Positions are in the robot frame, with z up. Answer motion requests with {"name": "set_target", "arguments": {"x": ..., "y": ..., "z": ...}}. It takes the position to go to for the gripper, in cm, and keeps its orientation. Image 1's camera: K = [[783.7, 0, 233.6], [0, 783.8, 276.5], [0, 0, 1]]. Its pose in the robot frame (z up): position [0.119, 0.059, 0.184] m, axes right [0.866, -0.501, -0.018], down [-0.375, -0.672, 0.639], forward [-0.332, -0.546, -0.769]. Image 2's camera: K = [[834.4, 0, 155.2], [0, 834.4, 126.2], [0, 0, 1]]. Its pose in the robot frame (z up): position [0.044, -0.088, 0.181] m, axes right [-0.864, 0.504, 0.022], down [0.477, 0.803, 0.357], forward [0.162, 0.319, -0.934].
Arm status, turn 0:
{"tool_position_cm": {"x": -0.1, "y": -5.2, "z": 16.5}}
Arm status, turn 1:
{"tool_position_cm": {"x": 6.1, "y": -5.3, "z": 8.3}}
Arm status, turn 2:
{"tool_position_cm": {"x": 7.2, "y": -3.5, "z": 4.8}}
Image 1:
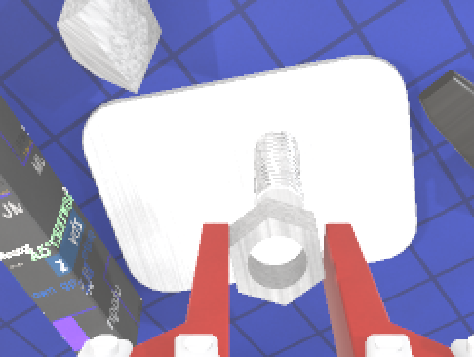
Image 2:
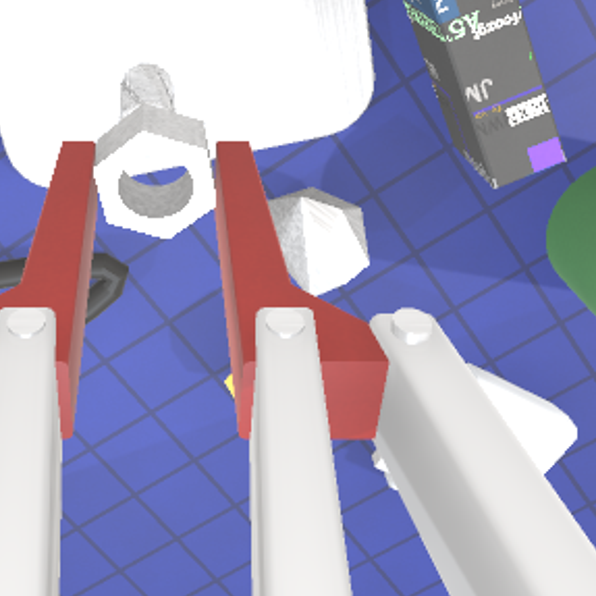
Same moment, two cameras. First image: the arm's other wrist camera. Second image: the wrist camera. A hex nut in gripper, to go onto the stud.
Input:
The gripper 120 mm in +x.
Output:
{"name": "set_target", "arguments": {"x": 19.2, "y": -3.5, "z": 4.8}}
